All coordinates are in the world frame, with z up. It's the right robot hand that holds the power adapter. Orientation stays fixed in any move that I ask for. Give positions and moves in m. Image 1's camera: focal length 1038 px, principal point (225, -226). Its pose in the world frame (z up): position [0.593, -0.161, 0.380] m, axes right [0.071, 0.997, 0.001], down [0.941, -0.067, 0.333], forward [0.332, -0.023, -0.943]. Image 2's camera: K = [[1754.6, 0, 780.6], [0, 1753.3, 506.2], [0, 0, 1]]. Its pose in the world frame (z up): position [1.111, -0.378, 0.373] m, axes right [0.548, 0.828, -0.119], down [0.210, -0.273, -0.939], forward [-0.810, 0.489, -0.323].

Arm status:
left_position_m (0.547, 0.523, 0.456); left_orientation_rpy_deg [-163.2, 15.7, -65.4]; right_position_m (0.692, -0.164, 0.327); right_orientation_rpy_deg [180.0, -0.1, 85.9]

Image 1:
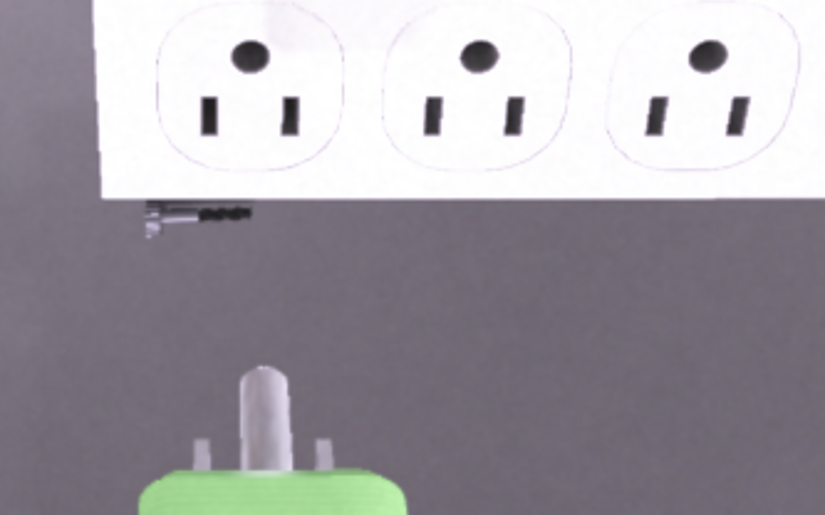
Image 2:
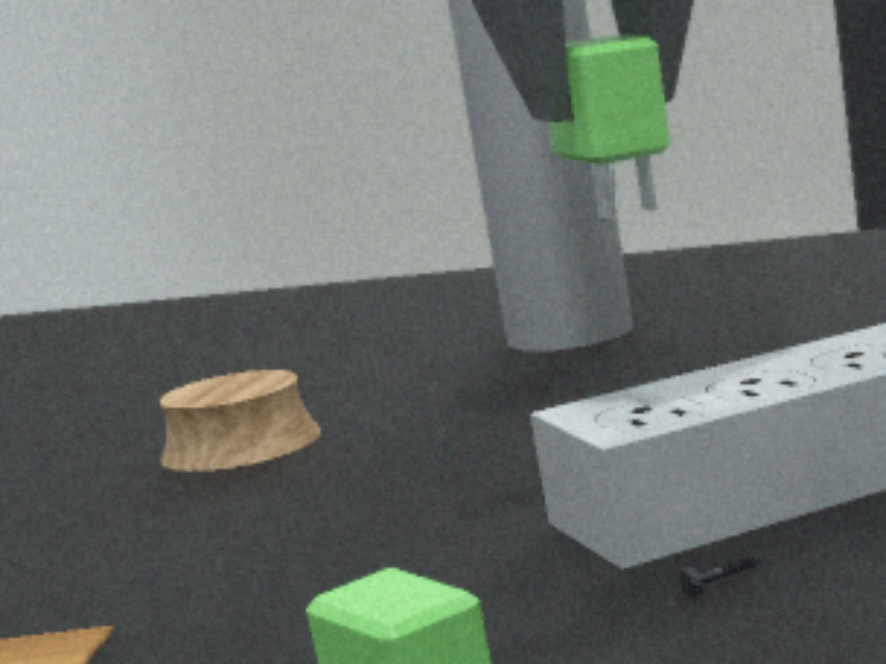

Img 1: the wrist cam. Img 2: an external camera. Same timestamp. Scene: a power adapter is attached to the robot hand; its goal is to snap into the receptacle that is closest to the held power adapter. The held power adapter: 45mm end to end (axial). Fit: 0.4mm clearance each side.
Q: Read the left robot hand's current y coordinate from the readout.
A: 0.523
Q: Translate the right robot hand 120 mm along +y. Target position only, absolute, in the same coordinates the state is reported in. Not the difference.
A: (0.692, -0.044, 0.327)
